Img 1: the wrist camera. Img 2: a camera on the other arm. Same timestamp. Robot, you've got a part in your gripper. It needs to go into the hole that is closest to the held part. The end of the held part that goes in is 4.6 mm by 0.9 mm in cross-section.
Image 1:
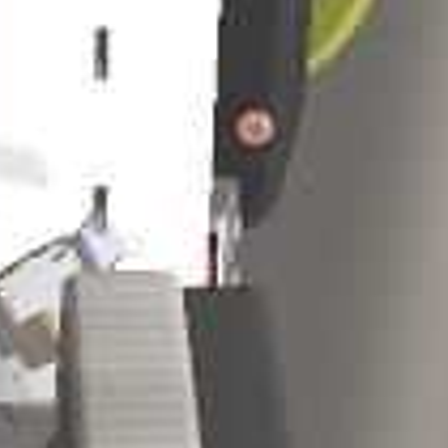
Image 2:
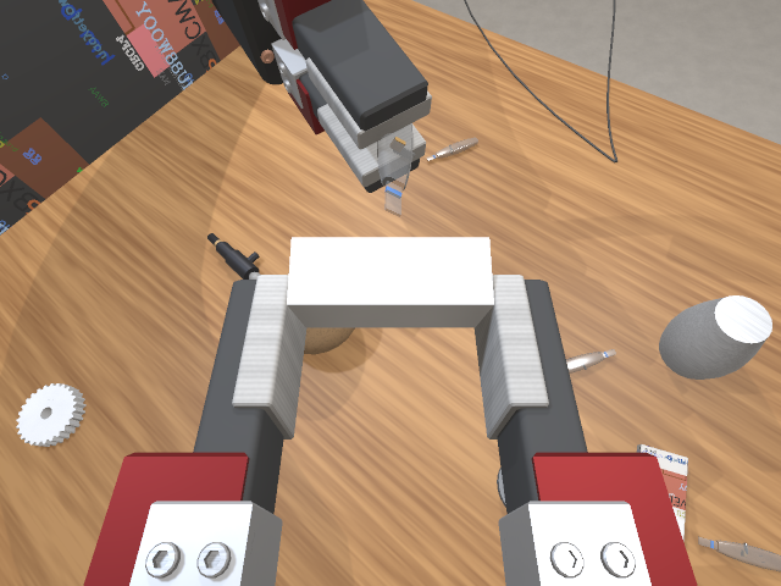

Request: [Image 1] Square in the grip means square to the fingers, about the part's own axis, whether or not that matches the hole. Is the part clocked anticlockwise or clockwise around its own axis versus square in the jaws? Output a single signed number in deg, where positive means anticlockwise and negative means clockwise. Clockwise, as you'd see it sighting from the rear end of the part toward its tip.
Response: 30
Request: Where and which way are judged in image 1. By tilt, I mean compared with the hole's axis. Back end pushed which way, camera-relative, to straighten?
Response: Away from the camera.
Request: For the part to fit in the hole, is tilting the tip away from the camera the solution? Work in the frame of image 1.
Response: No
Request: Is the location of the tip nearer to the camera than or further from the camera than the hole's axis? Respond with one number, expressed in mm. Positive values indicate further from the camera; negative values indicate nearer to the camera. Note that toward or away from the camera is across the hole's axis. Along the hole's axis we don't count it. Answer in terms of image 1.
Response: -2
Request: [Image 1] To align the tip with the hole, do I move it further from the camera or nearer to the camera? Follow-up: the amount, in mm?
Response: Further, 2 mm
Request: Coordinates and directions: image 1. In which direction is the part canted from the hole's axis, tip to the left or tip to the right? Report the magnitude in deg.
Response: Right, 19°
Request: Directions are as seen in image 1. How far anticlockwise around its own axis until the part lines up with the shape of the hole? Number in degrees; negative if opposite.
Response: -30
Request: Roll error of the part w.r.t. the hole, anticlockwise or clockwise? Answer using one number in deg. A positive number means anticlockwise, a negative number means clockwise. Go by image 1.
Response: 30
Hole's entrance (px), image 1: (99, 210)
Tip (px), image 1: (111, 230)
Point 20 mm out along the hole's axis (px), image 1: (120, 291)
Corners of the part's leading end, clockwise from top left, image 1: (94, 209), (103, 205), (127, 250), (119, 254)
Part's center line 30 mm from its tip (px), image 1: (9, 362)
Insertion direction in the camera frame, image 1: [-0.04, -0.42, 0.91]
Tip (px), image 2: (392, 212)
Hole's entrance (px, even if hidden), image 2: (383, 254)
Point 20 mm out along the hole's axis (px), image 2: (383, 184)
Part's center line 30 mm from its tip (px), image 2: (394, 143)
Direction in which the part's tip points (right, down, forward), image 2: [-0.02, 0.80, -0.60]
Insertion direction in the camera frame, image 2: [0.00, 0.96, -0.30]
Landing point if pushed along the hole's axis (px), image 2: (393, 255)
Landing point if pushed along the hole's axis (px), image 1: (99, 186)
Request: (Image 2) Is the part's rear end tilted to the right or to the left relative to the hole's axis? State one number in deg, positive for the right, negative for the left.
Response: 1
